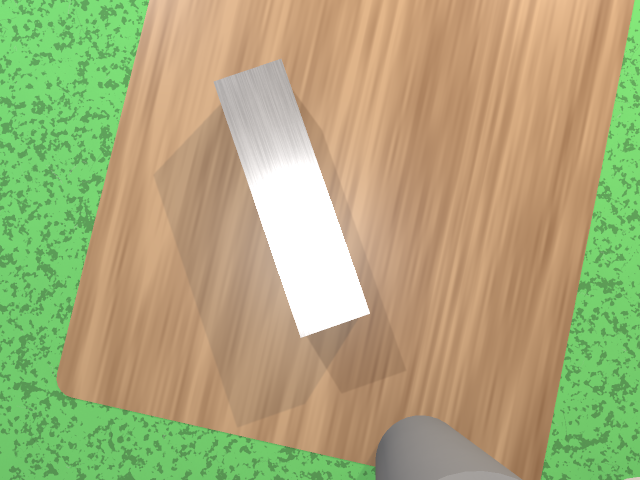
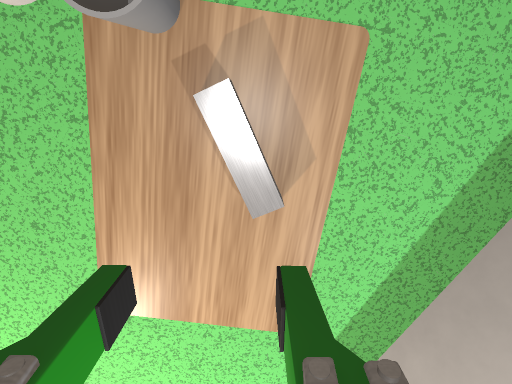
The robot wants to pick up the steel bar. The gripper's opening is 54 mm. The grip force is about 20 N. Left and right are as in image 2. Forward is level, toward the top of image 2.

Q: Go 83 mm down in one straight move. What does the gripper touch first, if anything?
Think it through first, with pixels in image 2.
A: Path of the gripper's tip: (205, 284) to (227, 204)
Height above the table: 208 mm to 125 mm
Nothing is in the way.
Answer: Nothing
